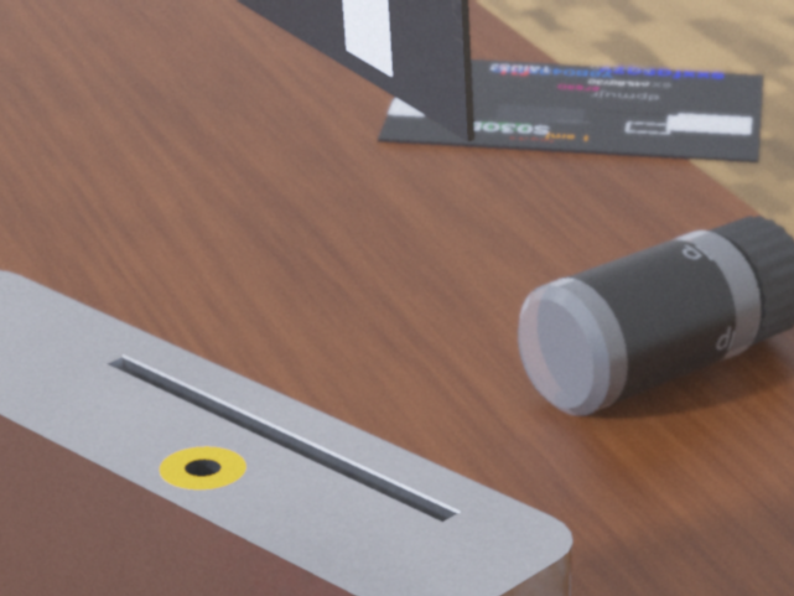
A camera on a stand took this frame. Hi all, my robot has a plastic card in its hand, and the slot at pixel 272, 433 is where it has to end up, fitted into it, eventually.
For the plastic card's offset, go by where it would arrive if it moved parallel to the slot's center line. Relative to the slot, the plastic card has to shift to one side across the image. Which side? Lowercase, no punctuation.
left
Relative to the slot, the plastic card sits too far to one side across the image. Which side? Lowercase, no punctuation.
right
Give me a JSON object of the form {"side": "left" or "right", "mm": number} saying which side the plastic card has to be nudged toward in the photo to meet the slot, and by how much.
{"side": "left", "mm": 9}
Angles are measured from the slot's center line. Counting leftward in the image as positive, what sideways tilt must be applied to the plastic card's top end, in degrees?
-3°
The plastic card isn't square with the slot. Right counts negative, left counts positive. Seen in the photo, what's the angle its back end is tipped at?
3°
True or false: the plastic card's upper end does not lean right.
true
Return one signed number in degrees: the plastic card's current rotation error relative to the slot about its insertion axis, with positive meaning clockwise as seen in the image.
17
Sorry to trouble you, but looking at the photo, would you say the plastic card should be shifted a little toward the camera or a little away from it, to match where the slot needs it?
toward
